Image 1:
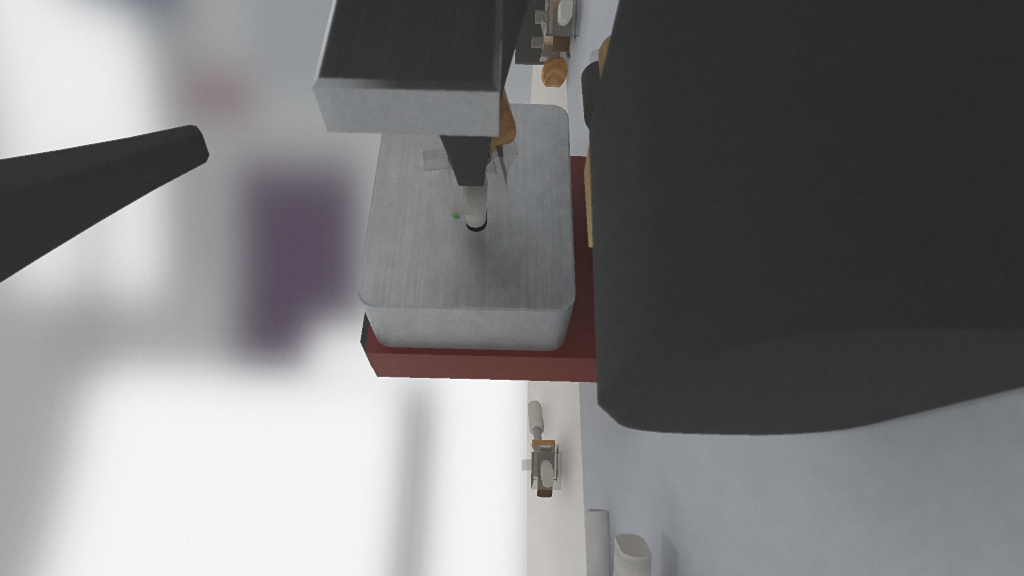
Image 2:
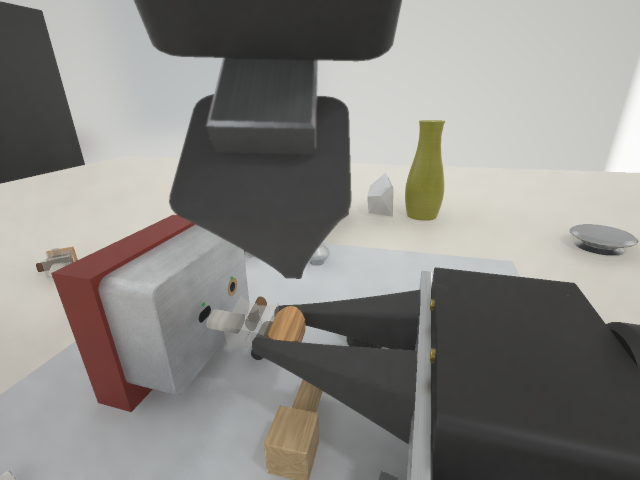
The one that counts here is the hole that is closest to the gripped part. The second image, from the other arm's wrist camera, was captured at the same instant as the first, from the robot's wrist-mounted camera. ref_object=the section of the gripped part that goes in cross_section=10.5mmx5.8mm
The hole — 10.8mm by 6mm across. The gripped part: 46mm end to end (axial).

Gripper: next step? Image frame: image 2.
Swing the gripped part's back end 4° nearer to the camera, pivoting on its leading end. Twist it 13° clockwise, as seen from its back end. Shift the gripped part 0.2 cm toward the top of the picture and 0.3 cm further from the camera. Then push it straight in.

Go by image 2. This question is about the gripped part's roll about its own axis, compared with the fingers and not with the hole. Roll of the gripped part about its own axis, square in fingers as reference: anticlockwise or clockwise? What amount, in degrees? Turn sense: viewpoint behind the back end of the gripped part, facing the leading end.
anticlockwise, 13°
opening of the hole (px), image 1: (476, 216)
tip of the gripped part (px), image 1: (473, 213)
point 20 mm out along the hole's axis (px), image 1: (474, 171)
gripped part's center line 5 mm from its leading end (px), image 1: (474, 201)
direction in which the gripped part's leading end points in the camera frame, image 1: [-0.06, 0.52, 0.85]
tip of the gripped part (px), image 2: (211, 318)
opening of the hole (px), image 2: (204, 314)
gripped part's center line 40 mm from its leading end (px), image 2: (288, 332)
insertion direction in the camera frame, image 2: [-0.96, -0.10, 0.27]
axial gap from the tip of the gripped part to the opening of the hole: 0.6 cm
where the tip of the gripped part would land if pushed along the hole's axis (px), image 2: (201, 316)
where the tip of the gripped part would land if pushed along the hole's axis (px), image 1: (474, 225)
